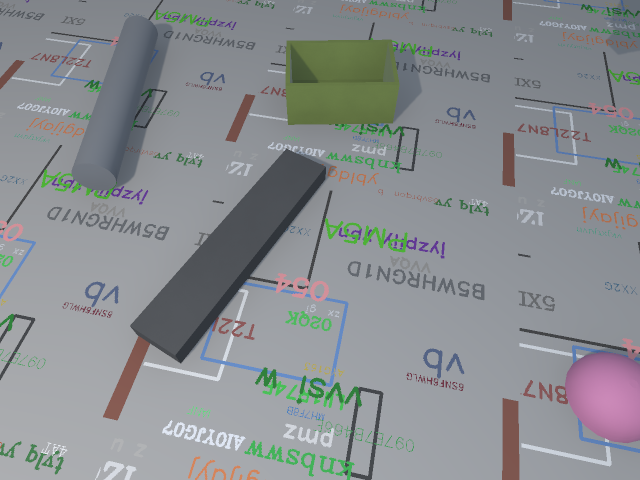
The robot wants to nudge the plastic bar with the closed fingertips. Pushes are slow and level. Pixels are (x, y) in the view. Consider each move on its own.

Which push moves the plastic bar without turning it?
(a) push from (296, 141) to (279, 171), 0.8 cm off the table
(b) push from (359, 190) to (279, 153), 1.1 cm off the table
(a)
